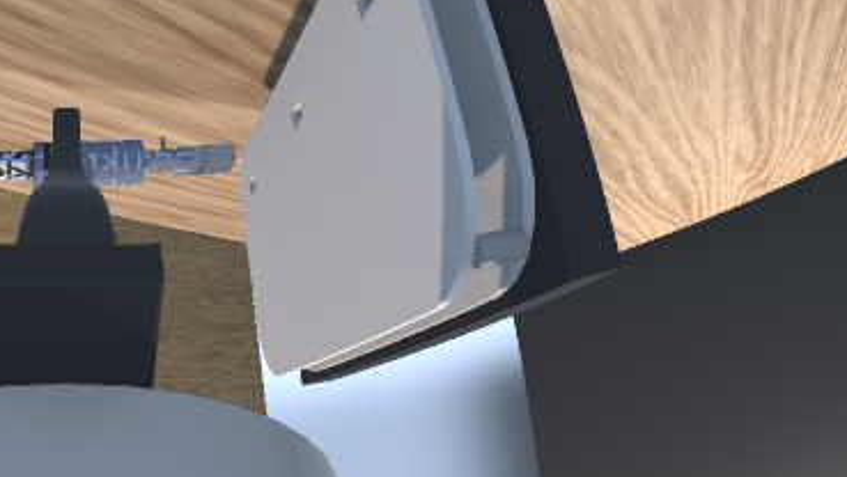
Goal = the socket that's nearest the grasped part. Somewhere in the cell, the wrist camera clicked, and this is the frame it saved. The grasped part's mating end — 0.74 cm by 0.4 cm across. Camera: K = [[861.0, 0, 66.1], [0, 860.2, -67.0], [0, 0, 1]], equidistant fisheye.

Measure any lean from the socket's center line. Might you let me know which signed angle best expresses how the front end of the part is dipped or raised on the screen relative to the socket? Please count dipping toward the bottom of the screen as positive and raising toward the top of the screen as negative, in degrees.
+2°

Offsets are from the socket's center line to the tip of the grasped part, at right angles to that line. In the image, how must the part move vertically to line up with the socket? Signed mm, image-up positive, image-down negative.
+8.4 mm

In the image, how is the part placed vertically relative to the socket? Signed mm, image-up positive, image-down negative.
-8.4 mm

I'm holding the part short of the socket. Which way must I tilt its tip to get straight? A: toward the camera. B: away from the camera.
A

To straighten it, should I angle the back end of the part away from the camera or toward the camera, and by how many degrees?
Away from the camera, 4 degrees

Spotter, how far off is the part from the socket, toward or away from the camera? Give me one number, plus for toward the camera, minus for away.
+4.6 mm

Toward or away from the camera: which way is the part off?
Toward the camera

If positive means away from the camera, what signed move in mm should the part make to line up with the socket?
+4.6 mm
